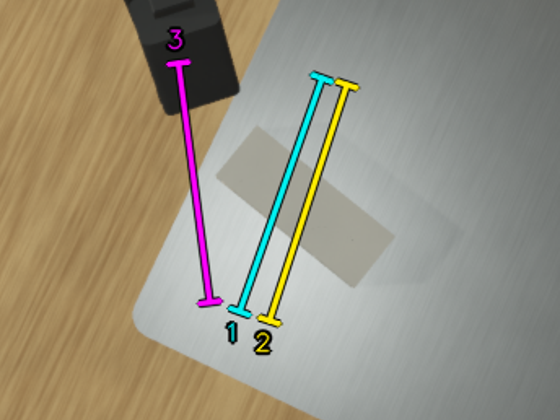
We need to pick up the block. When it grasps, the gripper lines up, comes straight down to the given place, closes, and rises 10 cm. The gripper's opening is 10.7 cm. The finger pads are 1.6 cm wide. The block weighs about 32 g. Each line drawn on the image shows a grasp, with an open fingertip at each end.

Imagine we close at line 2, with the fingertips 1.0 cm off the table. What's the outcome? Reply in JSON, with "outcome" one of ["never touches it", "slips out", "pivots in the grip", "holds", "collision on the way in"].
{"outcome": "holds"}
